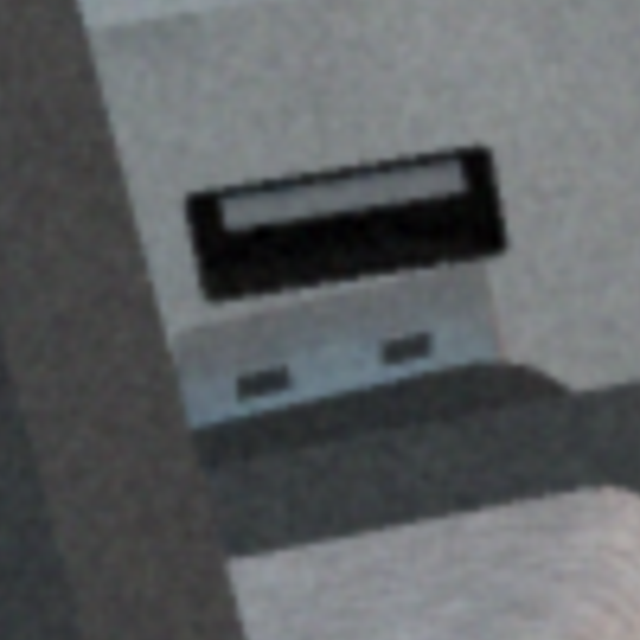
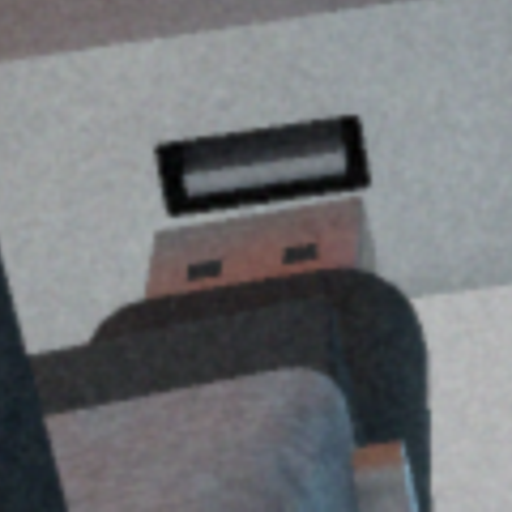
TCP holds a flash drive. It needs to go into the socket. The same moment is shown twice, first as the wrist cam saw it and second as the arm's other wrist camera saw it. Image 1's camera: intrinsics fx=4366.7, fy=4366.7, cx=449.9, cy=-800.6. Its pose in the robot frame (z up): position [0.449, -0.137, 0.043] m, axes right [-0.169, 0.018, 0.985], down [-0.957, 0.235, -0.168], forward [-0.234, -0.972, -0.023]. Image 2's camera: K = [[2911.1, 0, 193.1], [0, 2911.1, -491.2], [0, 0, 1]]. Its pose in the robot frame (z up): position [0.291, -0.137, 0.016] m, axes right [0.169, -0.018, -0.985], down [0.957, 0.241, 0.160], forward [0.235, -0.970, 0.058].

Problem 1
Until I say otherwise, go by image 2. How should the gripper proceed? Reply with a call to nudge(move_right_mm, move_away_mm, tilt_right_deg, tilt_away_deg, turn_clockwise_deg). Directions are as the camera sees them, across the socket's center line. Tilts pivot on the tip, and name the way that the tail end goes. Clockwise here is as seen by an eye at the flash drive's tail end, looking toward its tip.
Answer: nudge(-0.1, 0.0, 3, 0, 3)
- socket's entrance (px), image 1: [346, 224]
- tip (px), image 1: [342, 345]
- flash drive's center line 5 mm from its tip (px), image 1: [348, 412]
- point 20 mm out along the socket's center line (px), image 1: [343, 487]
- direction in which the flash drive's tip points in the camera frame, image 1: [-0.07, -0.23, 0.97]
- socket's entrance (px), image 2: [262, 166]
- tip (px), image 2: [265, 247]
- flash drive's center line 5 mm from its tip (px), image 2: [261, 292]
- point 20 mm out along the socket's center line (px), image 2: [264, 340]
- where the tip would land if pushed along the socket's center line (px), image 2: [264, 166]
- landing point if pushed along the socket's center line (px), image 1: [344, 224]
